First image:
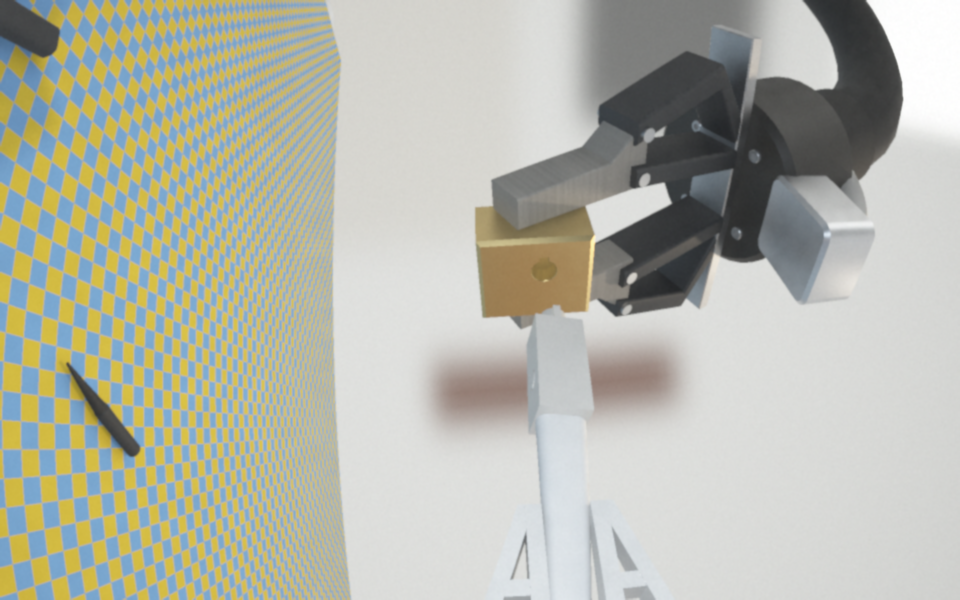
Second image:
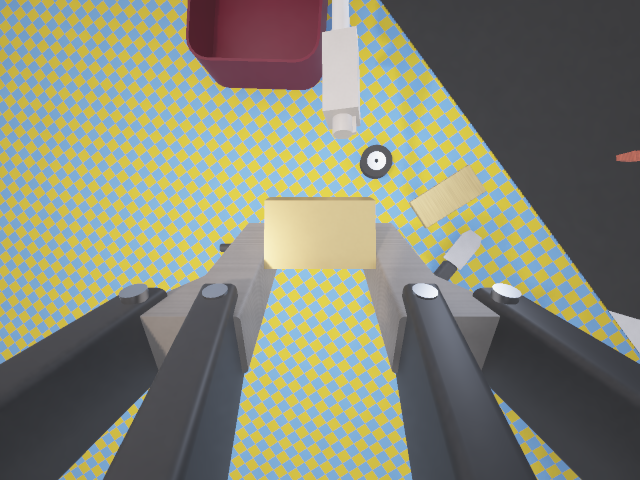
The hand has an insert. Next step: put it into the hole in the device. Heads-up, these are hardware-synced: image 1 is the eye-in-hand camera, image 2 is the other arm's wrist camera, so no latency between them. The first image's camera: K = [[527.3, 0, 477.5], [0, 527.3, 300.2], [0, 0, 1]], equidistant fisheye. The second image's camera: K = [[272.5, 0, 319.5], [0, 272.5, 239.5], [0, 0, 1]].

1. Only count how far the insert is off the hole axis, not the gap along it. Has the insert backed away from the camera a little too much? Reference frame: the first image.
No
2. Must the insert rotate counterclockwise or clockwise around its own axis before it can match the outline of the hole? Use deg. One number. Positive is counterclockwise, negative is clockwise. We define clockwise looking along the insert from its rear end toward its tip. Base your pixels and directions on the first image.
+12
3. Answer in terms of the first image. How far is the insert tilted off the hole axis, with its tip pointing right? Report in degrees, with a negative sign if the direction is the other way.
+3
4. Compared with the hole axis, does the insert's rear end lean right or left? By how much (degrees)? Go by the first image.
Left, 3°
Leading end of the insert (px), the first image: (552, 317)
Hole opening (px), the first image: (544, 271)
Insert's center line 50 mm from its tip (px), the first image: (565, 505)
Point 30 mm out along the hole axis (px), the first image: (556, 349)
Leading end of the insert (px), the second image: (342, 134)
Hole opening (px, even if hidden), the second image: (331, 205)
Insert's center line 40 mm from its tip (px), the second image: (340, 18)
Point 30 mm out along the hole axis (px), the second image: (331, 110)
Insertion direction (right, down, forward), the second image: [0.00, 1.00, -0.05]
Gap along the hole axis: 2.2 cm
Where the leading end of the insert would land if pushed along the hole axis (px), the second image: (343, 205)
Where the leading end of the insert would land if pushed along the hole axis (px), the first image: (543, 261)
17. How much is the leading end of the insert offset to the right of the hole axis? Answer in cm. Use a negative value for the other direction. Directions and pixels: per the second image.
+0.4
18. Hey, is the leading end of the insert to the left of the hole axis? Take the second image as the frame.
No
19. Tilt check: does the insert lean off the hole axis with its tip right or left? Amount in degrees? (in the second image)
Right, 1°
